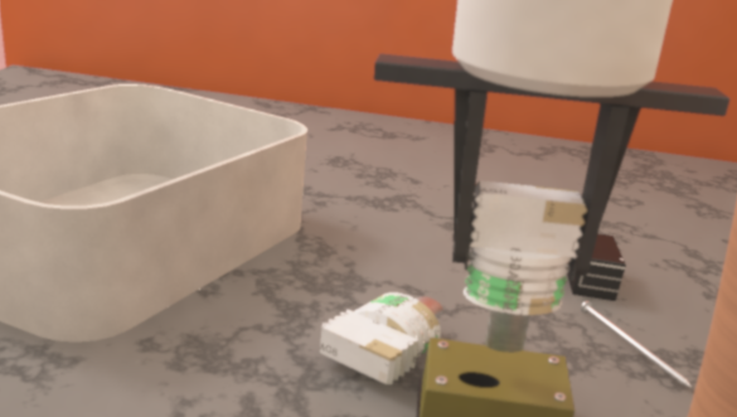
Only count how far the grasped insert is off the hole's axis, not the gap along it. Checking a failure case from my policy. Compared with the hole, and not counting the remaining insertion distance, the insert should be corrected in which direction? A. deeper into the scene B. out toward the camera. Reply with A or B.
B
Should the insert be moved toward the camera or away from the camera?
toward the camera
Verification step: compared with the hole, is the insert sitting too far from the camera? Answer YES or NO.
YES
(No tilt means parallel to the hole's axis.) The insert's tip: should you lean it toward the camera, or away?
away
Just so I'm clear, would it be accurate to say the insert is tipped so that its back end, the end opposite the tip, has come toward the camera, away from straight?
No
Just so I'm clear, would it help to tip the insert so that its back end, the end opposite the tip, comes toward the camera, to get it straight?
Yes
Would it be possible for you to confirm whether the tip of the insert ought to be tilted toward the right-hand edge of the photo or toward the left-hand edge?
It ought to be tilted toward the left-hand edge.
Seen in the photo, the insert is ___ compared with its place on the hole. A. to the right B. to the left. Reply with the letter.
A
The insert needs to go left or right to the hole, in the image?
Left
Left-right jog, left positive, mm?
6.5 mm
